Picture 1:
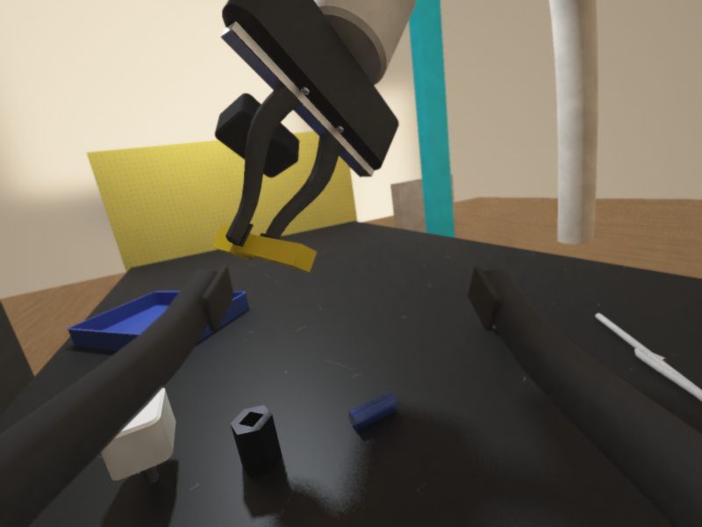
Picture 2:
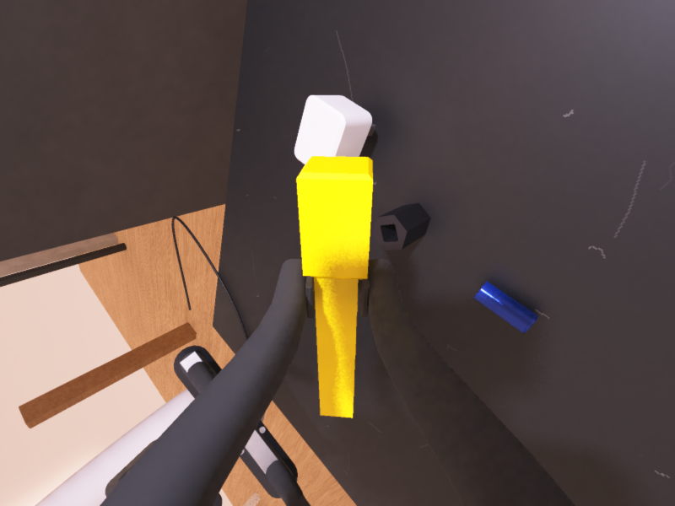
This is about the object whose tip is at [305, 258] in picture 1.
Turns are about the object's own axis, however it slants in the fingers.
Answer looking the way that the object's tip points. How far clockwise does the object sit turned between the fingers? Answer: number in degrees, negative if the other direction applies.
+5
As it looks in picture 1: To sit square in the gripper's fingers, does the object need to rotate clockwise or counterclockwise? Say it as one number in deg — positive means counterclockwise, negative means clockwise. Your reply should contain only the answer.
-5
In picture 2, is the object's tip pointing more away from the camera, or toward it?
Away
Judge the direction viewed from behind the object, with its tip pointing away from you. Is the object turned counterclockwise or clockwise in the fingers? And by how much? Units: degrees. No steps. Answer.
Clockwise, 5°
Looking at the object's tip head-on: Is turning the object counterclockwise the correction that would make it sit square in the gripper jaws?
No
